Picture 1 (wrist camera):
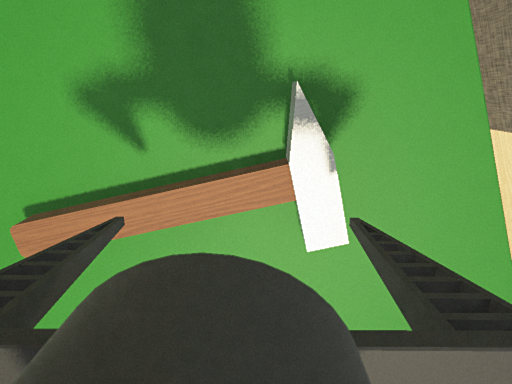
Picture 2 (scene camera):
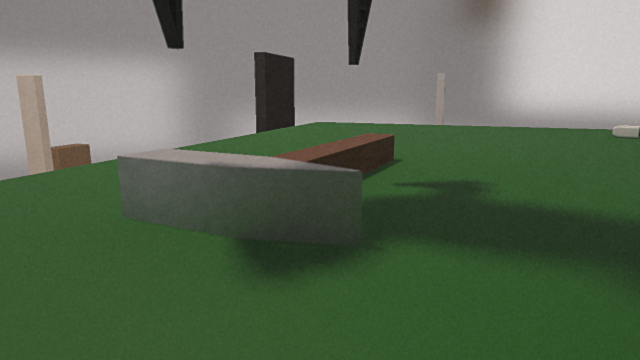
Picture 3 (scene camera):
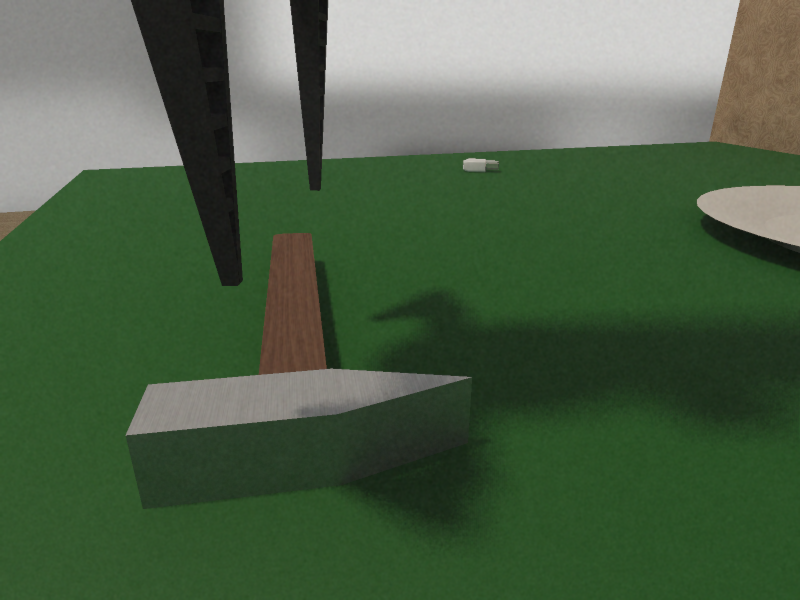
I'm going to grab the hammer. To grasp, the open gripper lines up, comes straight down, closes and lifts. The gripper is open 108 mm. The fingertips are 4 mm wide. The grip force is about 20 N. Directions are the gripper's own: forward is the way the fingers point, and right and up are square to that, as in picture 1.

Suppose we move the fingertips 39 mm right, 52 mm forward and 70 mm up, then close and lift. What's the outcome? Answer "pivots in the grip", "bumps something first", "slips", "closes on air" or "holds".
closes on air

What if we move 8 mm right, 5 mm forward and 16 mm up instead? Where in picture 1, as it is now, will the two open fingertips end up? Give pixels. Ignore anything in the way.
(140, 186) and (365, 187)

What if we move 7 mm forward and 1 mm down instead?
(129, 217) and (345, 218)
